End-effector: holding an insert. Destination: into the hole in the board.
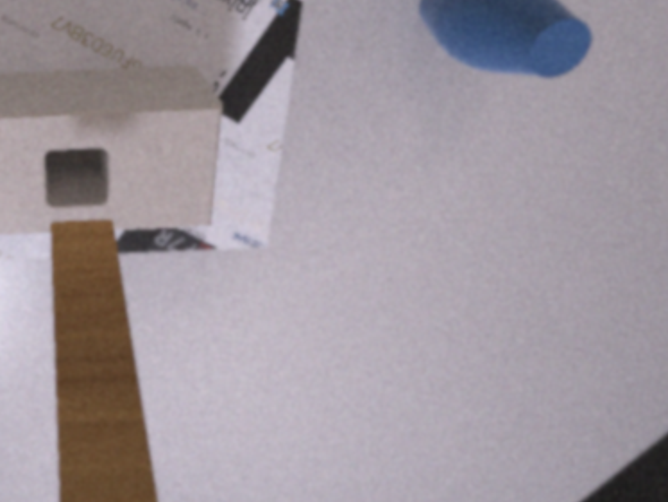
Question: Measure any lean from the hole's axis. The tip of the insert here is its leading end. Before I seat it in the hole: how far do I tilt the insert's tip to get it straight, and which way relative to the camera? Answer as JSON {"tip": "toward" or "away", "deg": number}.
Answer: {"tip": "away", "deg": 6}

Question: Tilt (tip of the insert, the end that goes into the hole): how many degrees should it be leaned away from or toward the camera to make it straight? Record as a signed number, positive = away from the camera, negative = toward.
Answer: 6°

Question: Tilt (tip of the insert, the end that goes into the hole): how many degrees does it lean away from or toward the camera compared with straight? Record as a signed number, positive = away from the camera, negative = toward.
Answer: -6°

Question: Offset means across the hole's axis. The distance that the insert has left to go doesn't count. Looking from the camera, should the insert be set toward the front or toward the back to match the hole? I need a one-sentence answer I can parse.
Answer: It should be set toward the front.

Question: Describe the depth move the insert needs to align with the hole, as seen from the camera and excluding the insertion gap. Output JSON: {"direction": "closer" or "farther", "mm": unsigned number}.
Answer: {"direction": "closer", "mm": 4.5}

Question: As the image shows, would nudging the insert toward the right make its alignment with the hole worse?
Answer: No
